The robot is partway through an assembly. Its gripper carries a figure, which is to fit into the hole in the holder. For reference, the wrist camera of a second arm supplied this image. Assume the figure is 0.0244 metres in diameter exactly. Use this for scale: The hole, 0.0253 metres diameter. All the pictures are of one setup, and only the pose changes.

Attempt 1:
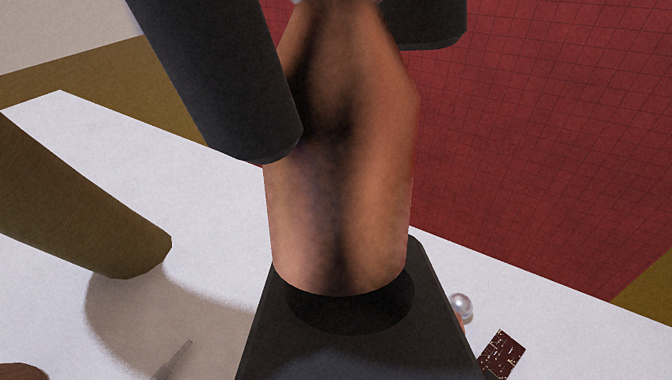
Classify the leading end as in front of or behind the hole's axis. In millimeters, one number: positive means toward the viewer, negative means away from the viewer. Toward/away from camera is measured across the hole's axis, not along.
0.4

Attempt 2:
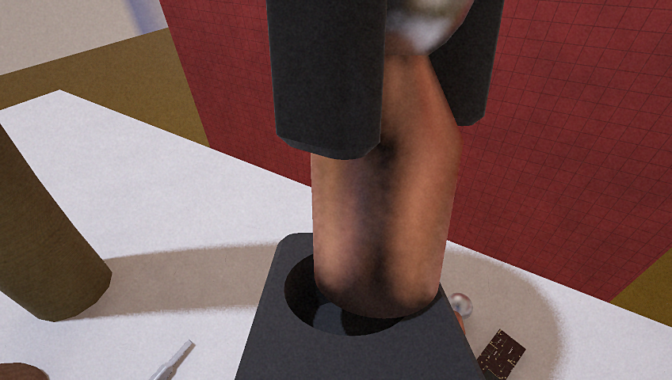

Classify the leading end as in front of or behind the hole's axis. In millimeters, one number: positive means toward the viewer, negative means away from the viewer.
-2.2

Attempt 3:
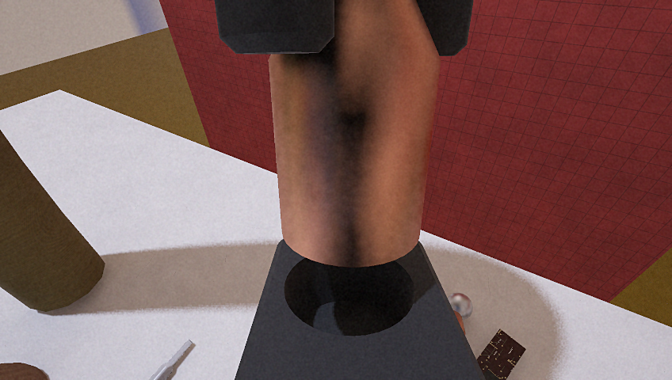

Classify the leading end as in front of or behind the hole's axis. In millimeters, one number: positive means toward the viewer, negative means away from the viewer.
0.0

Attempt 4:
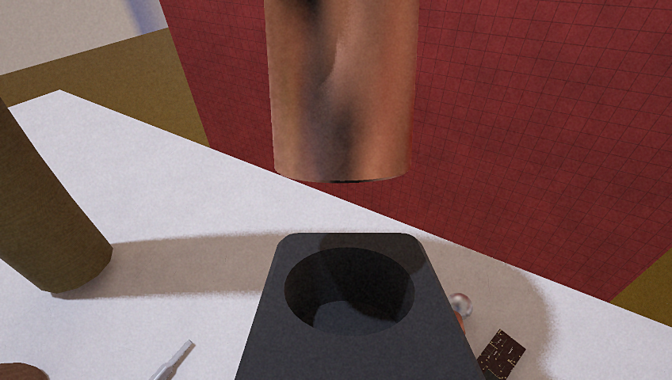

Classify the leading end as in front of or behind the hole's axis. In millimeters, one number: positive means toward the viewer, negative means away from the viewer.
-4.8

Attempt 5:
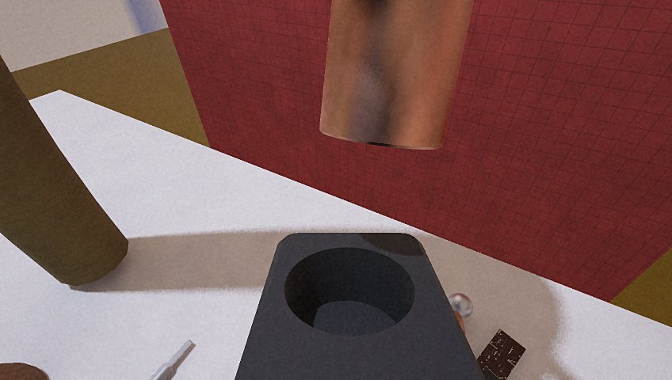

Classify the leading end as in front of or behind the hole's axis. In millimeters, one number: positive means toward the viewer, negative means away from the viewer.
-12.7

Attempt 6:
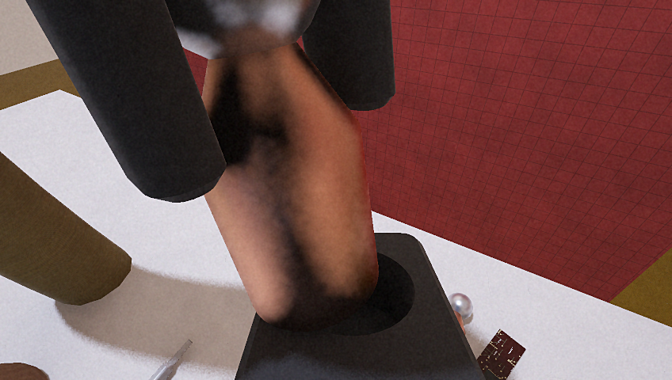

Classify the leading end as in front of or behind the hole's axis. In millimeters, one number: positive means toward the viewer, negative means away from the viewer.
0.8

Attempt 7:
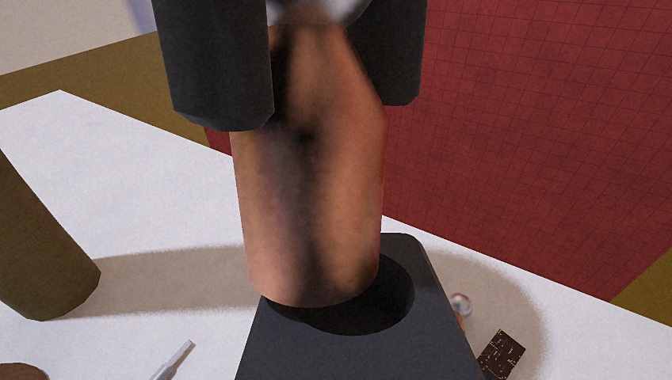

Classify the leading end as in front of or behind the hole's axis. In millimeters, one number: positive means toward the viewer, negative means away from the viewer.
-0.3

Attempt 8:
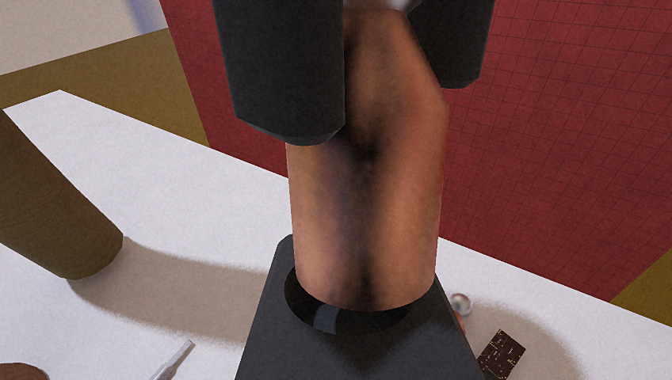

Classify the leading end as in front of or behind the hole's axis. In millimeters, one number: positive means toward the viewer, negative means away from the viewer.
2.7
